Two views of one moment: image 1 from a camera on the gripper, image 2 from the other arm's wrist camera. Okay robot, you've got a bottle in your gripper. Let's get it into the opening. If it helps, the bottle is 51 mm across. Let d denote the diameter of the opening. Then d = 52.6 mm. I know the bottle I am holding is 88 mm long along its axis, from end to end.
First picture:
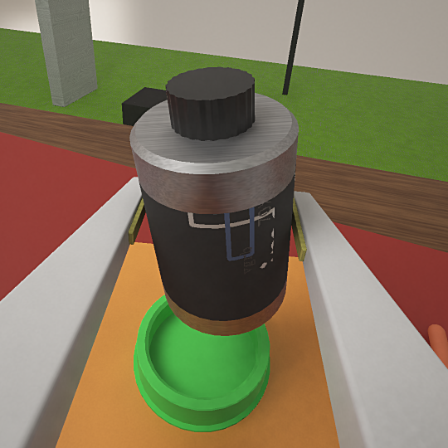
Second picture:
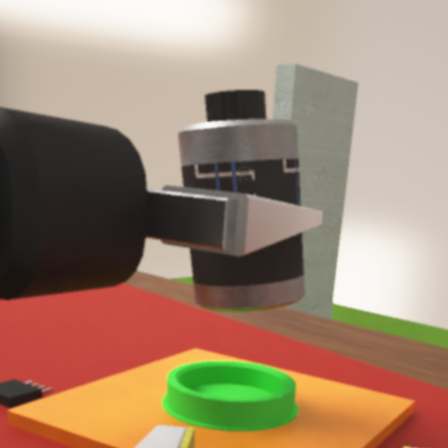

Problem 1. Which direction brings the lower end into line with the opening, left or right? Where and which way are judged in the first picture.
Left
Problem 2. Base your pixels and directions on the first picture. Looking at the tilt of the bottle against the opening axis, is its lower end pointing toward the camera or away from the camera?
Away
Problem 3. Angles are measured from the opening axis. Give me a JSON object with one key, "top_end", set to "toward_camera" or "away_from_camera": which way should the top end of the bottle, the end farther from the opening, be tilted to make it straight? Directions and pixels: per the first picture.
{"top_end": "away_from_camera"}
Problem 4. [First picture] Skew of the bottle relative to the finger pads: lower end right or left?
Right
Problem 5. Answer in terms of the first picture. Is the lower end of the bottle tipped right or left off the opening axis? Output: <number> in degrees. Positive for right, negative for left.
7.3
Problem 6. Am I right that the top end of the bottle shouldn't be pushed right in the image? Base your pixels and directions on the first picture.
No
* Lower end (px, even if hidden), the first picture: (224, 280)
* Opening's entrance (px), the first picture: (203, 336)
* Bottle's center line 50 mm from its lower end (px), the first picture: (217, 186)
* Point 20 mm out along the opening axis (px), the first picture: (206, 309)
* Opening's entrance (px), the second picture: (232, 378)
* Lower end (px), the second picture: (250, 301)
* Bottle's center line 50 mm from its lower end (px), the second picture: (241, 188)
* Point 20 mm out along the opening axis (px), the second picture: (235, 339)
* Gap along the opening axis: 39.5 mm
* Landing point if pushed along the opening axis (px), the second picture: (244, 381)
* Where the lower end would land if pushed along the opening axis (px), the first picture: (217, 337)
